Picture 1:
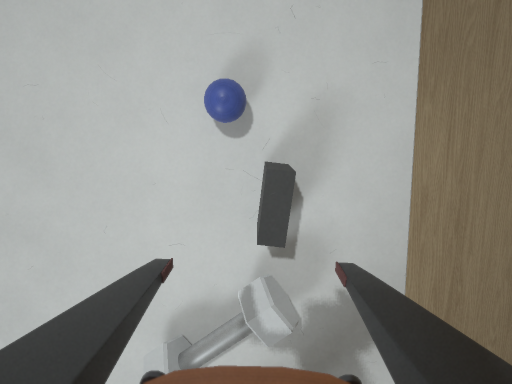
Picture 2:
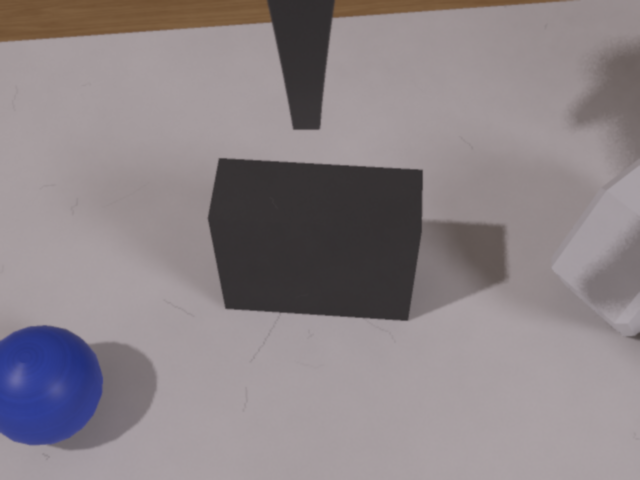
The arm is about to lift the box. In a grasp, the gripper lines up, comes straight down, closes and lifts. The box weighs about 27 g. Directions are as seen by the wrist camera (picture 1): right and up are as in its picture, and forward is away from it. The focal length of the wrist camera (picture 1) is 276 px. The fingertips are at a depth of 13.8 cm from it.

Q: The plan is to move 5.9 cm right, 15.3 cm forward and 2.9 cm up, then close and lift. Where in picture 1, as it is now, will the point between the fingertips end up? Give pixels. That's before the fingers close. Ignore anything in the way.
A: (310, 198)

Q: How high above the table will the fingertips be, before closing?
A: 1.1 cm

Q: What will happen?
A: A finger hits the box on the way in.
